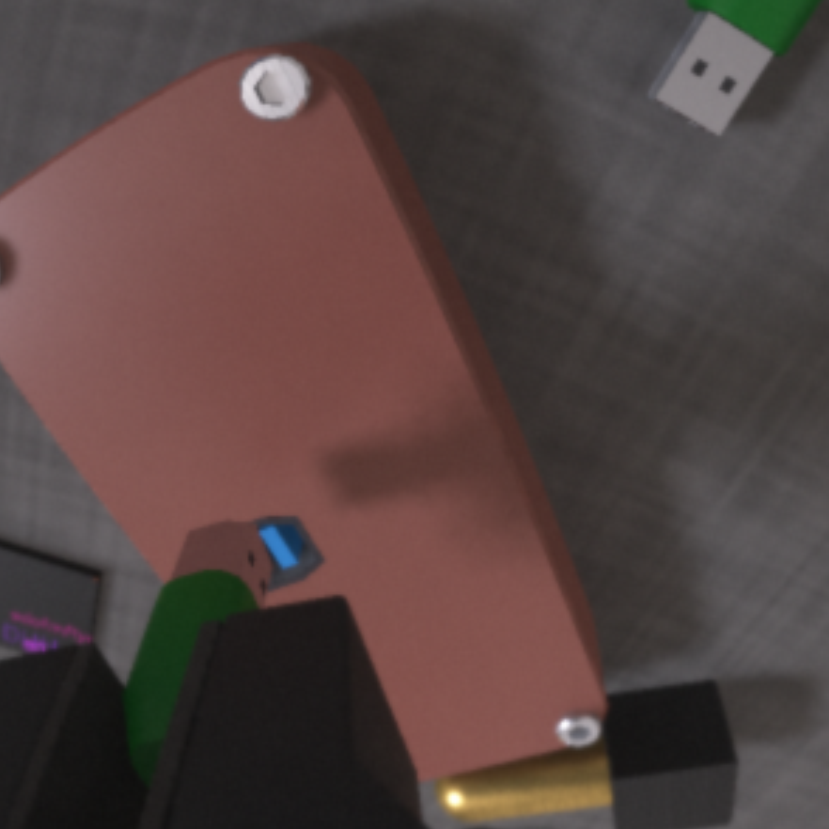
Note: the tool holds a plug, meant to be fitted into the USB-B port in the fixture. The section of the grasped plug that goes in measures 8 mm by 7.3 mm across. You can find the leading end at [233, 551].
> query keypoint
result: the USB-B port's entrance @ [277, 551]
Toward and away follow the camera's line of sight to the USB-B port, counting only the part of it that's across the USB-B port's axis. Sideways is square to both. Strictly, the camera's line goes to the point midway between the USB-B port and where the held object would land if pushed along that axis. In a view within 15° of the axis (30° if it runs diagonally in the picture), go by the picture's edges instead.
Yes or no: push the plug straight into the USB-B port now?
No. Swing the plug's tail end 2 deg to the left and 6 deg further from the camera, pivoting on its leading end. Roll it 10 deg anticlockwise, as seen from its tail end. Move the plug 5.0 mm to the right and 7.3 mm further from the camera. Then slide it straight in.
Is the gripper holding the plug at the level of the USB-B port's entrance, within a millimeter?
No
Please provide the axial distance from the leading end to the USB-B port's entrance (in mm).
11.2 mm
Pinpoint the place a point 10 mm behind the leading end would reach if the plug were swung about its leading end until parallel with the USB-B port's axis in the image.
[212, 612]
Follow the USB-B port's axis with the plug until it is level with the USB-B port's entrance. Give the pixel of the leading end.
[253, 494]
